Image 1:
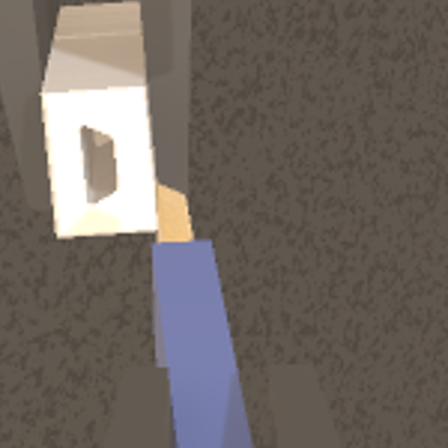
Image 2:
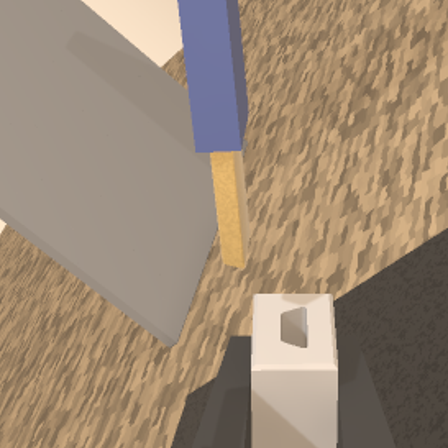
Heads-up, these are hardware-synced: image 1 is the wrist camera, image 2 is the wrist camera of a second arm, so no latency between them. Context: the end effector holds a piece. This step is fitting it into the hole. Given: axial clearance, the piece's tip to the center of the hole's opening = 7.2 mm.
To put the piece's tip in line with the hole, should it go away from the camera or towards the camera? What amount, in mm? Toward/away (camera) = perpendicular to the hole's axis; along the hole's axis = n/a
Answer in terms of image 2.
towards, 2.2 mm
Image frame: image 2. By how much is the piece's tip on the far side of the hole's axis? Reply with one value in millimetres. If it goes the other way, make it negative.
2.2
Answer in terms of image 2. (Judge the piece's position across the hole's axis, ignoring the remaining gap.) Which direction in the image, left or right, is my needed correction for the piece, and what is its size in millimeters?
Right, 5.5 mm
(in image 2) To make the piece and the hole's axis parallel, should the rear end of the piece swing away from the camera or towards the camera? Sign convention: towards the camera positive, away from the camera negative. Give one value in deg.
0
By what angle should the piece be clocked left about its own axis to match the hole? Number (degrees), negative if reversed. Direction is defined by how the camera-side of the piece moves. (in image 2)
-3
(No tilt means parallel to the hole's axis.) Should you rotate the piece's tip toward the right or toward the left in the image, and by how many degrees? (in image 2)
Toward the left, 4°
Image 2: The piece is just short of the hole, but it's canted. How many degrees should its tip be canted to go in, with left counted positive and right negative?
+4°
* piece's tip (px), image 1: (171, 221)
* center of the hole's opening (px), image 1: (99, 164)
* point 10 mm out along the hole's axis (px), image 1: (93, 216)
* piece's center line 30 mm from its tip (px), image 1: (202, 421)
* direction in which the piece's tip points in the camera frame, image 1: [-0.05, -0.26, 0.96]
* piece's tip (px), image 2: (236, 251)
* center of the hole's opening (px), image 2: (293, 326)
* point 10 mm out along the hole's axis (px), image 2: (294, 237)
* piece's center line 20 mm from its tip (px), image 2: (215, 58)
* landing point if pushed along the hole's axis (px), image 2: (237, 314)
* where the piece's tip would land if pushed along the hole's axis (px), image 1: (172, 184)
